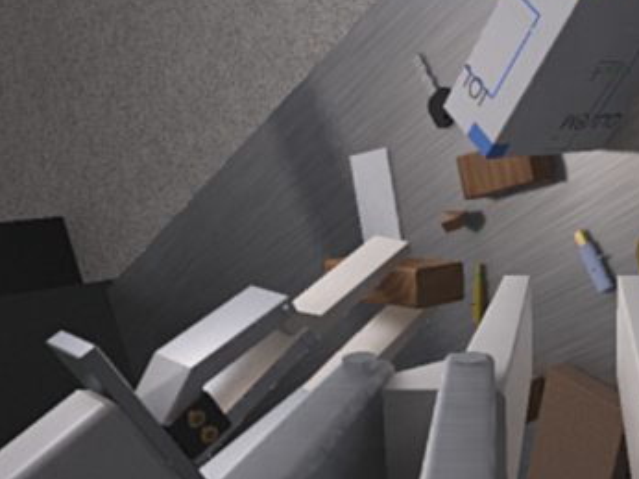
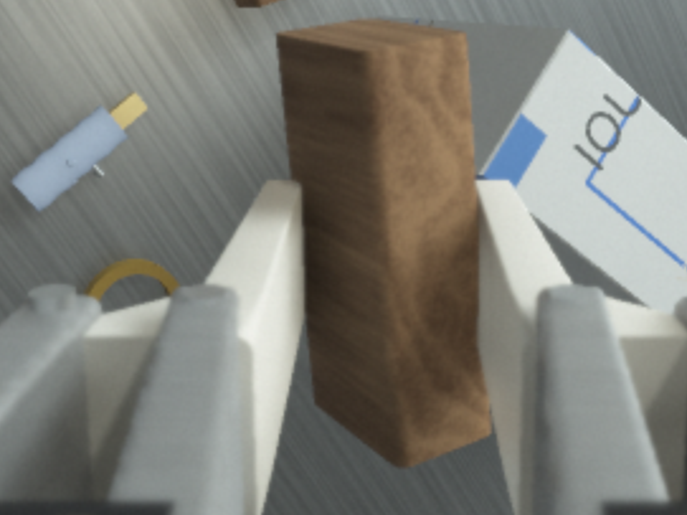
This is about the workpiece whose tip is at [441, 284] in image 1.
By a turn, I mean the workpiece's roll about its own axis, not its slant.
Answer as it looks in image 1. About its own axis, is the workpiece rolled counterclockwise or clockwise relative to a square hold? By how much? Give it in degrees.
clockwise, 31.5°

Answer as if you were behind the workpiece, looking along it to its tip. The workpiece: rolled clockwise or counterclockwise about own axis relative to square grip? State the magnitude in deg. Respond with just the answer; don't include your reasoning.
counterclockwise, 31.5°

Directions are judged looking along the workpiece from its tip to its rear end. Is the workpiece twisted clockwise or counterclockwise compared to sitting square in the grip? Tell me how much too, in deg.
clockwise, 31.5°
